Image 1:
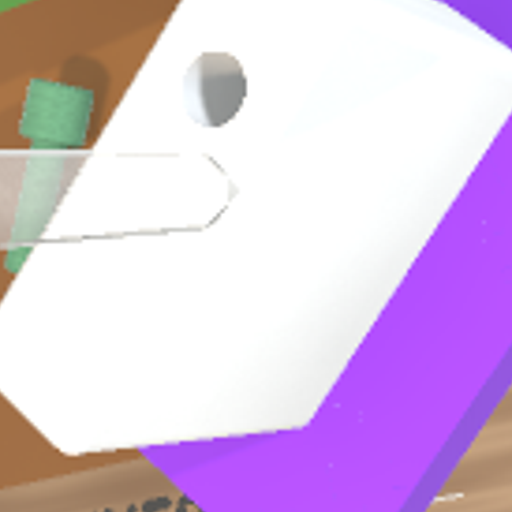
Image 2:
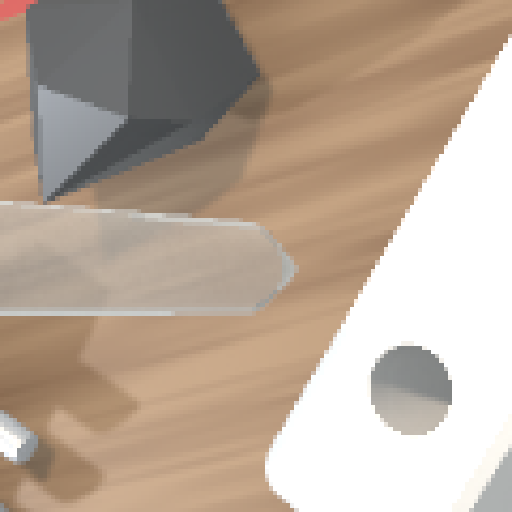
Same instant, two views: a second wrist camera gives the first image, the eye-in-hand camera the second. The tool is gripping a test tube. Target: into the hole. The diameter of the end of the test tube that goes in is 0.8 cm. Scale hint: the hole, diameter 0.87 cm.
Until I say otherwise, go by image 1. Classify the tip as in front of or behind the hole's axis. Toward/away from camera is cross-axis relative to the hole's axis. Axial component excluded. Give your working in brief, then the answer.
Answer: Image 1: tip at x=230, y=189, hole at x=213, y=88
Image 2: tip at x=286, y=269, hole at x=410, y=390
Let g be the gap along the axis, d the offset away from image 1's camera, and s the offset downward in image 1
s ≈ 10.2 mm
In image 1 it looks -4.1 mm out along the axis: 0.56 g + 0.83 d - 0.04 s = -4.1
In image 2 it looks 7.3 mm out along the axis: 0.45 g - 0.79 d - 0.42 s = 7.3
Solving: g = 8.2 mm, d = -10.0 mm
Final answer: in front
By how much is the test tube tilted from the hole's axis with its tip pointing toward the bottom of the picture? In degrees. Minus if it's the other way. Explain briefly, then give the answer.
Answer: Tip at x=230, y=189
30 mm back along its center line: x=49, y=197
If it were straight, that would be at x=40, y=162
The difference has a component of 31.9 px toward the bottom of the picture
At about 11.71 px/mm, that's 31.9 / 11.71 = 2.7 mm
Its rear end leans asin(2.7 / 30) = 5° that way, so its tip points toward the top of the picture
Final answer: -5
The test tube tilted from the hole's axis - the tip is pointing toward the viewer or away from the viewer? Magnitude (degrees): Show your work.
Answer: If it were straight, the test tube would be seen about 33° from end-on
It's seen about 31° from end-on
Its rear end leans 33 - 31 = 2° toward the viewer, so its tip points away from the viewer
Final answer: away, 2°
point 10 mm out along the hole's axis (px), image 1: x=160, y=76
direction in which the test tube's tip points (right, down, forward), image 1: [0.39, -0.03, 0.92]
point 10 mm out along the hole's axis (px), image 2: x=360, y=405
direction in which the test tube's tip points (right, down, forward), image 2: [0.41, 0.03, 0.91]
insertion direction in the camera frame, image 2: [0.38, -0.07, 0.92]
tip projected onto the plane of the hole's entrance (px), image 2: x=329, y=262
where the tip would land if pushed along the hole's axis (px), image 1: x=271, y=195
